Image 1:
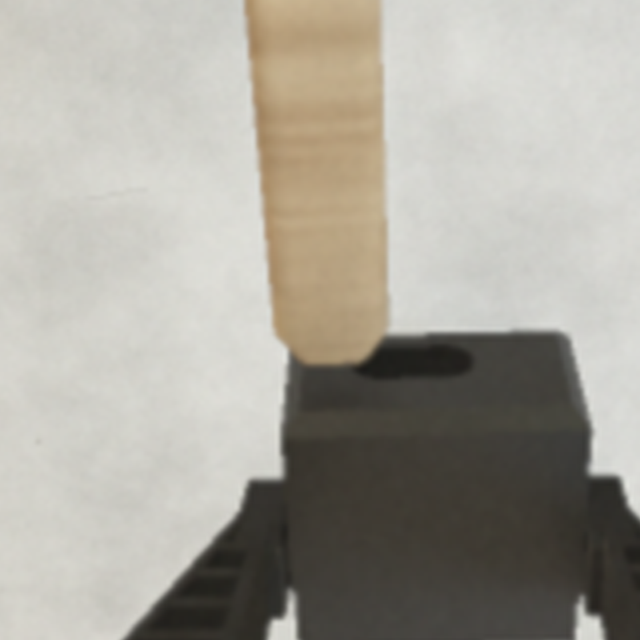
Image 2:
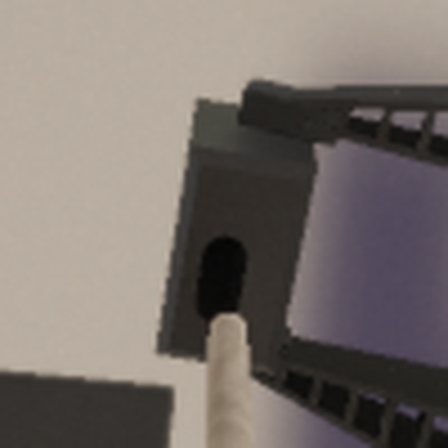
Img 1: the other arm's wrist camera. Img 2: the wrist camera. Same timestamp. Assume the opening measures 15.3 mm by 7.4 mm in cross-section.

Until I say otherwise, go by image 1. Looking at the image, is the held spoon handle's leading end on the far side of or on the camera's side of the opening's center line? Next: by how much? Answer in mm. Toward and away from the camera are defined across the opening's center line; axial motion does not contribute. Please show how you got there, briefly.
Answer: Image 1: leading end at x=333, y=355, opening at x=412, y=361
Image 2: leading end at x=226, y=343, opening at x=220, y=280
Let g be the gap along the axis, d the offset away from image 1's camera, and s the offset to the right in image 1
s ≈ -9.6 mm
In image 1 it looks 0.9 mm out along the axis: 0.84 g + 0.55 d + 0.02 s = 0.9
In image 2 it looks 1.4 mm across the axis (right is positive): -0.99 d + 0.1 s = 1.4
Solving: g = 2.9 mm, d = -2.4 mm
Answer: 2.4 mm to the camera's side
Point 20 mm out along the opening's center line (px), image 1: x=410, y=215
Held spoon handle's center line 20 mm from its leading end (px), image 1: x=324, y=206
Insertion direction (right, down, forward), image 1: [0.00, 0.84, 0.55]
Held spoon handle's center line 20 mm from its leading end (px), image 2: x=227, y=393
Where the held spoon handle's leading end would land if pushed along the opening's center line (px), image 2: x=226, y=336
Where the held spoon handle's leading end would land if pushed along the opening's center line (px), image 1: x=334, y=375
